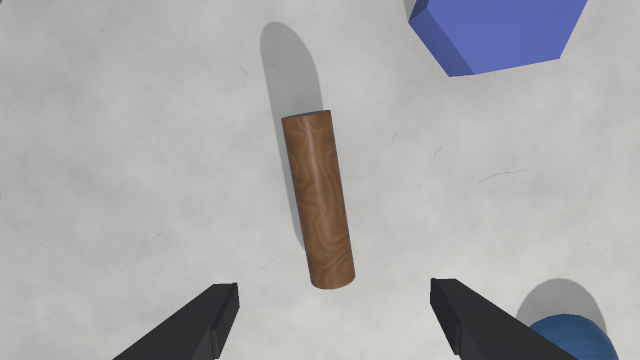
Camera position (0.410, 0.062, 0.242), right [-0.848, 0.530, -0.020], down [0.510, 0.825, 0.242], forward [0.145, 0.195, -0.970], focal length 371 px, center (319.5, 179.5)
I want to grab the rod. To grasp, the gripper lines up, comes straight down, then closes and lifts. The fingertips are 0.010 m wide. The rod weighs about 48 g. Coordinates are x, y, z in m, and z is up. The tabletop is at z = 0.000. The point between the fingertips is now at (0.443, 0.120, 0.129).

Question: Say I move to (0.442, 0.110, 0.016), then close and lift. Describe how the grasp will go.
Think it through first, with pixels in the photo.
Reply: Open fingertips: (272, 184) and (376, 181)
Their height above the table: 0.016 m
Way in: clear.
The fingers overlap it by 0.015 m from their tips.
Width at the pads: 0.030 m
Once gripped, the pads press on it about 5° from head-on.
Weight: about 48 g
Center of mass: (320, 200), 0.011 m horizontally from the middle of where it's gripped
The pads can hold that.
Answer: It's held firmly, and lifts cleanly.
